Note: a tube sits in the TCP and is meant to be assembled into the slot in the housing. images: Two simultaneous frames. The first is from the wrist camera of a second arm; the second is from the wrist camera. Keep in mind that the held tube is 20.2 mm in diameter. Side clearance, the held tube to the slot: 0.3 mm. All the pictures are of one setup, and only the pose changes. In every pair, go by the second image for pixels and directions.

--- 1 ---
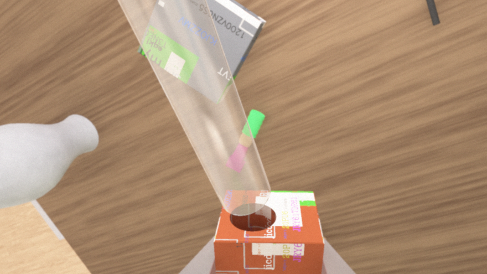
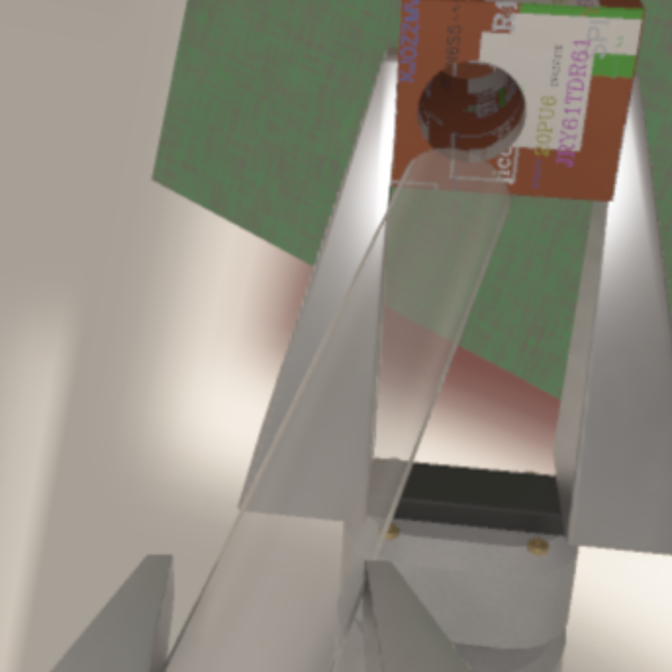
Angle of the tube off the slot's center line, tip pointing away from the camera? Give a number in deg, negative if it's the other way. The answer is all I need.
-15.1

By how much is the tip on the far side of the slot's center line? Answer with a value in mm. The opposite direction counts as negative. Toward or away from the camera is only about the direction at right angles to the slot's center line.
+8.8

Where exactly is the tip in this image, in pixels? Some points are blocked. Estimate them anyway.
x=457, y=189

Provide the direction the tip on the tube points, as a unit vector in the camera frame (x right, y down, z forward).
[0.37, -0.65, 0.66]

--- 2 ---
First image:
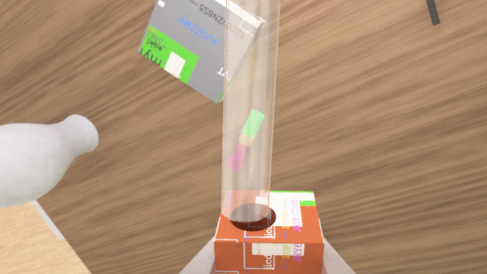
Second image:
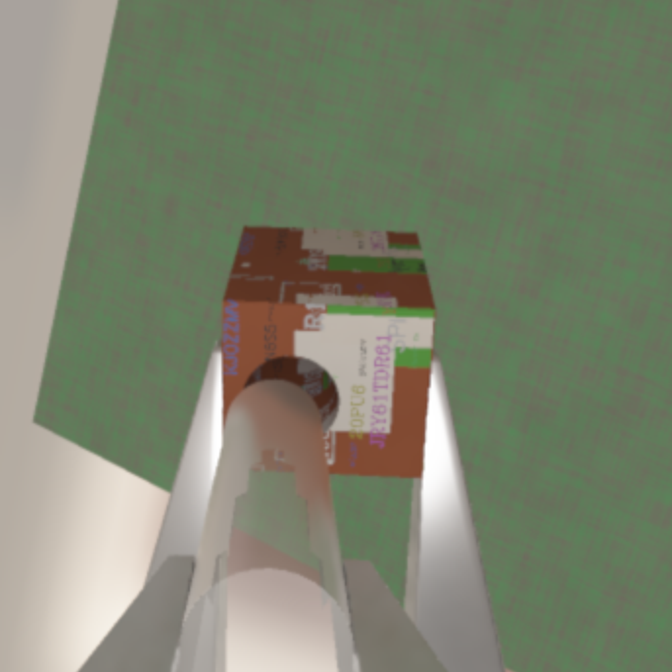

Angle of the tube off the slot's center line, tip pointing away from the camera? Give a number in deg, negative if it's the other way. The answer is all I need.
+12.0

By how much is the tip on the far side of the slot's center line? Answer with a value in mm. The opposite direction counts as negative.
+4.0

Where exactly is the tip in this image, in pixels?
x=273, y=426

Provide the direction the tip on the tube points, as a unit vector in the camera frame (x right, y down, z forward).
[0.00, -0.08, 1.00]
